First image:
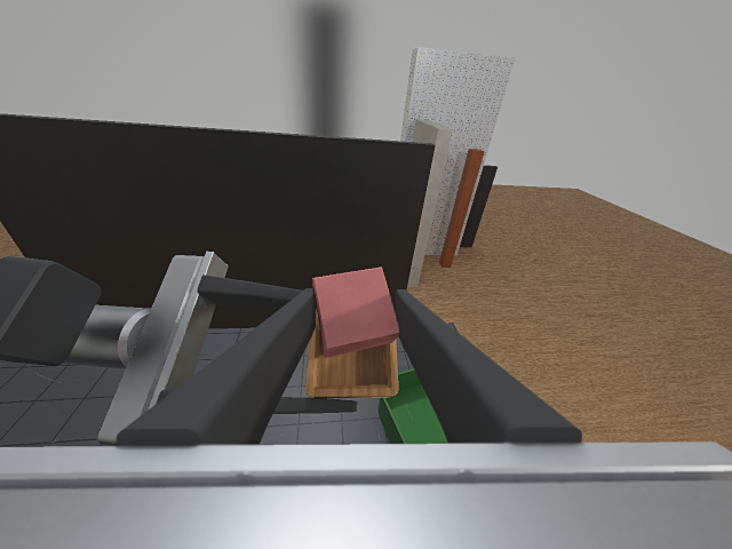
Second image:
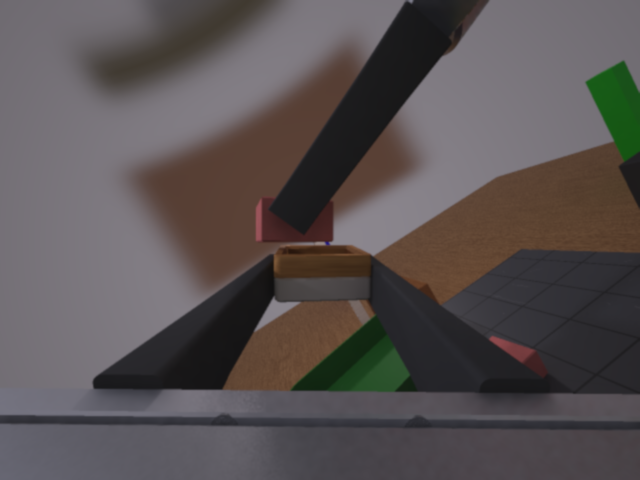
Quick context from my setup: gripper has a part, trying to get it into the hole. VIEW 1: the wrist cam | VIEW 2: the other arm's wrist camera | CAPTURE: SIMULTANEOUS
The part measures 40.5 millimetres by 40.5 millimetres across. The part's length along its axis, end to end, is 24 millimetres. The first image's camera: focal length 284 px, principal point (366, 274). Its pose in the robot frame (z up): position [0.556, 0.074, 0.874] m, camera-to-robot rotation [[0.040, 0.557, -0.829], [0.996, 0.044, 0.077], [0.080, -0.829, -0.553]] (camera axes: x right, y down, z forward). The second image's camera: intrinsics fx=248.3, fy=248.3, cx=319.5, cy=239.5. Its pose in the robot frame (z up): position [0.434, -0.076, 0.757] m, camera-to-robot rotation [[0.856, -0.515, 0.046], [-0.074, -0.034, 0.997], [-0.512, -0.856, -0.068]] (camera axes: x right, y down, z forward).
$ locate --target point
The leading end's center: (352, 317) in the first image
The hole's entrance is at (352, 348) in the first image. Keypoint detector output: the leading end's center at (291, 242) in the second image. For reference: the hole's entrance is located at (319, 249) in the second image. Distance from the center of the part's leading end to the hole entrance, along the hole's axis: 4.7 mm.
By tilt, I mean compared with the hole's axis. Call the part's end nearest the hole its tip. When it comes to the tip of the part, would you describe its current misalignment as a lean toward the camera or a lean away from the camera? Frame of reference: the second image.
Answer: Toward
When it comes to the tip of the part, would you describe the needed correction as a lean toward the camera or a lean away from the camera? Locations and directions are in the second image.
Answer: Away
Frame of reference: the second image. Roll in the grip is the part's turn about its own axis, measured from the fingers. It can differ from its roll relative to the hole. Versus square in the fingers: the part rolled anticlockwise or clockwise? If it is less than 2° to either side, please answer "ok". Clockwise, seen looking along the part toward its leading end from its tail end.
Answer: anticlockwise
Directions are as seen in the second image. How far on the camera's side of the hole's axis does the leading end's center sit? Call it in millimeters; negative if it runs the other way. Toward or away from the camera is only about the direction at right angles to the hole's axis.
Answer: 1.2
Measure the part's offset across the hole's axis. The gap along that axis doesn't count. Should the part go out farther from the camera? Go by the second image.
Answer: Yes
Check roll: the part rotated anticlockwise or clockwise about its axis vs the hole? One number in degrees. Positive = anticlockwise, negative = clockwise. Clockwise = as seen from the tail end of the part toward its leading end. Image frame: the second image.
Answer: 13
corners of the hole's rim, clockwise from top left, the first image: (320, 315), (385, 315), (388, 384), (316, 385)
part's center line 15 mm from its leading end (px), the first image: (354, 310)
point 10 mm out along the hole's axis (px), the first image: (352, 345)
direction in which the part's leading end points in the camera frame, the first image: [-0.14, 0.42, 0.90]
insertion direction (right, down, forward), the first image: [-0.04, 0.43, 0.90]
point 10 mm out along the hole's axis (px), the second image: (319, 233)
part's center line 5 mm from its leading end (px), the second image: (291, 234)
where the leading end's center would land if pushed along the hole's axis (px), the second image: (291, 249)
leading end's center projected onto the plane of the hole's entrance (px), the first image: (352, 319)
